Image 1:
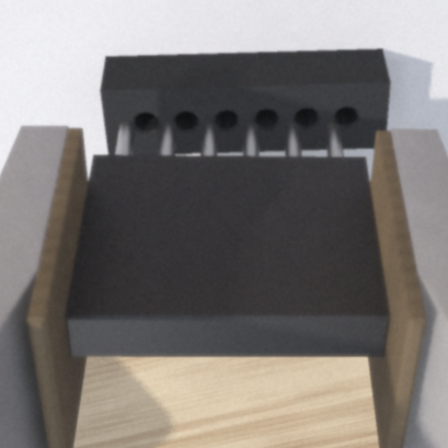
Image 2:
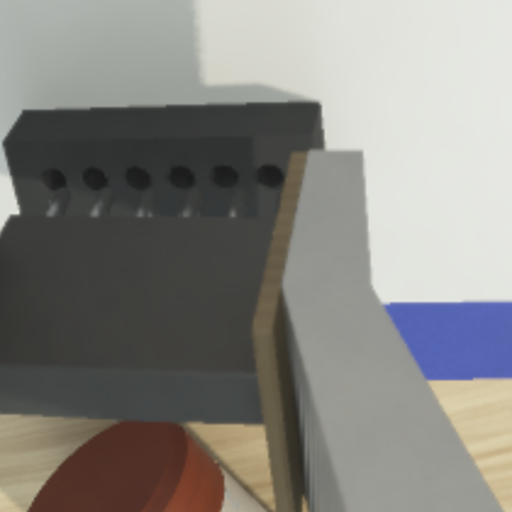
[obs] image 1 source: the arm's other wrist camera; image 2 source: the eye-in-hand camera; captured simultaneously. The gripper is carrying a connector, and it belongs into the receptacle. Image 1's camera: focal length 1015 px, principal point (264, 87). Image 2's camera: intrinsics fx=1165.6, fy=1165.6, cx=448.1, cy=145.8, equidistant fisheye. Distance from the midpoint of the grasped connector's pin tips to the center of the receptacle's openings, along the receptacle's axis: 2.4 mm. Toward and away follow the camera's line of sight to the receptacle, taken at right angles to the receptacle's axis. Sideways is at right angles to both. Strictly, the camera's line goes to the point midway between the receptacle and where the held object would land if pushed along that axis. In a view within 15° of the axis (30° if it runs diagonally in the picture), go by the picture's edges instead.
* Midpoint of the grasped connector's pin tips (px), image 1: (230, 128)
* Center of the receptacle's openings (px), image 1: (246, 120)
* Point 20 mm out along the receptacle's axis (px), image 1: (250, 230)
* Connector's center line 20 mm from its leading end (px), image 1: (229, 243)
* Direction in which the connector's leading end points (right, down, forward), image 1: [-0.02, -0.59, 0.80]
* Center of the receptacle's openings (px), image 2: (158, 179)
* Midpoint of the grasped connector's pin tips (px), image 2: (172, 196)
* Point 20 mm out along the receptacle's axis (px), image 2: (113, 287)
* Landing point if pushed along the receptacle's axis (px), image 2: (177, 184)
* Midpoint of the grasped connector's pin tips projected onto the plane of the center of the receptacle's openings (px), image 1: (230, 116)

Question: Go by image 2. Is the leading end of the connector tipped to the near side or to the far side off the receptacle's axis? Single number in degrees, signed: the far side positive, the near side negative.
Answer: 1

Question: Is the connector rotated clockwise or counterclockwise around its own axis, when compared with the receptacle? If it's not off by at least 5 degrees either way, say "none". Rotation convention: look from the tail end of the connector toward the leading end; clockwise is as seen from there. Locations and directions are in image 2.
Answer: none

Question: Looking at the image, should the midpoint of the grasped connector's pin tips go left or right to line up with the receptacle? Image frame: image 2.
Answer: Left

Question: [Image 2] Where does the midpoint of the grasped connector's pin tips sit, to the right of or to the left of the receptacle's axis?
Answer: Right

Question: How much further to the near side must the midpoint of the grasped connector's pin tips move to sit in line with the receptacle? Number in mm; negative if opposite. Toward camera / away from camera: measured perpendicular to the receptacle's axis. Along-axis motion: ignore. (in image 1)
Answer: -1

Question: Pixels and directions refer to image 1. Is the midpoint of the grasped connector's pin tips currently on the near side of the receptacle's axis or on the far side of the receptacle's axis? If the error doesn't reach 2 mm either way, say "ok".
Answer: ok

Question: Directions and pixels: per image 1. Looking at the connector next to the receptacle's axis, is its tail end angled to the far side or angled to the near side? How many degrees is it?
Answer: 1 degree to the far side
